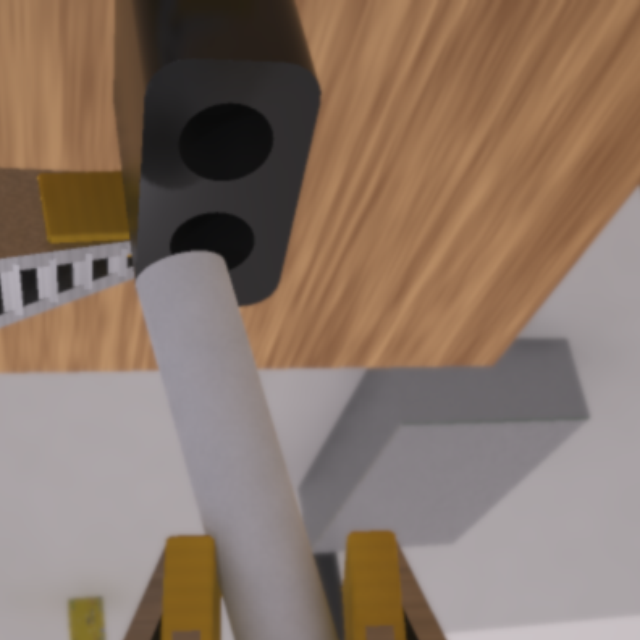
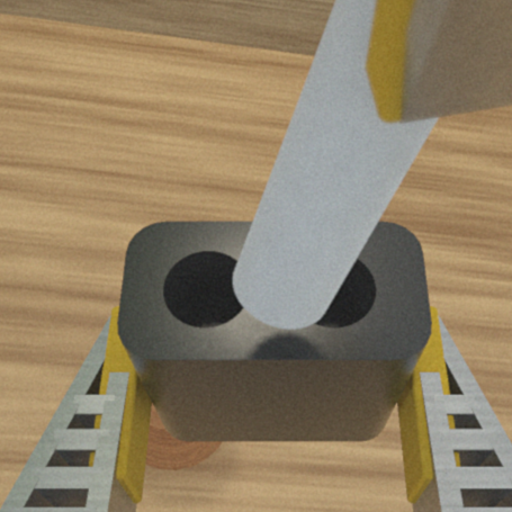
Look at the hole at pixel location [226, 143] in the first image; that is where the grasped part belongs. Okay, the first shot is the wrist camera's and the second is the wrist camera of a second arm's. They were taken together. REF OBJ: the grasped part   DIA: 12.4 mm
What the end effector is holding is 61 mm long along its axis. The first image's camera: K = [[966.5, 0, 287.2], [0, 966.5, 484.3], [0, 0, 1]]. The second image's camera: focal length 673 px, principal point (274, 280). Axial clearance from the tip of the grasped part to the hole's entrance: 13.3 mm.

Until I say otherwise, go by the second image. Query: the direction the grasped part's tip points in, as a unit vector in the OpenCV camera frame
[-0.27, 0.60, 0.75]

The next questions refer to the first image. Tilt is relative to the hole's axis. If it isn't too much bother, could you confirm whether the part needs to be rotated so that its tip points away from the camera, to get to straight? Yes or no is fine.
Yes

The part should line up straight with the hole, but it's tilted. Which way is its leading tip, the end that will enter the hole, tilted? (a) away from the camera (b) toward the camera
b

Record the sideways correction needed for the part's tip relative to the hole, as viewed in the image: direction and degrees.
Right, 6°

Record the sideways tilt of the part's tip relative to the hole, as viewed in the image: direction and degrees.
Left, 6°

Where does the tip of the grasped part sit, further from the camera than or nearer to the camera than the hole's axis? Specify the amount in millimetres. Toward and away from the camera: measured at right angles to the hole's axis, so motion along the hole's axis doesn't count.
9.0 mm further

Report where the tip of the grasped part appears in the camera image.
(180, 275)

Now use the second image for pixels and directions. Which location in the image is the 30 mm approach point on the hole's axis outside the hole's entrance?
(181, 158)

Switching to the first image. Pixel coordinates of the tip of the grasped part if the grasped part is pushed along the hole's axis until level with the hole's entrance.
(170, 205)

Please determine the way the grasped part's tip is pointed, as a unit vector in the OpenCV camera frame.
[-0.28, -0.94, 0.20]

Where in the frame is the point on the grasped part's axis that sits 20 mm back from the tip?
(220, 412)

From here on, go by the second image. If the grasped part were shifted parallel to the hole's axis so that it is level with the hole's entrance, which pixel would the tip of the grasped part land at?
(280, 330)

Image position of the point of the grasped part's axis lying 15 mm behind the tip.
(320, 204)

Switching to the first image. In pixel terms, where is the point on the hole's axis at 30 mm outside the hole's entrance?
(261, 314)

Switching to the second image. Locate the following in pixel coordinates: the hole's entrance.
(206, 288)

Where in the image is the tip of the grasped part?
(281, 287)
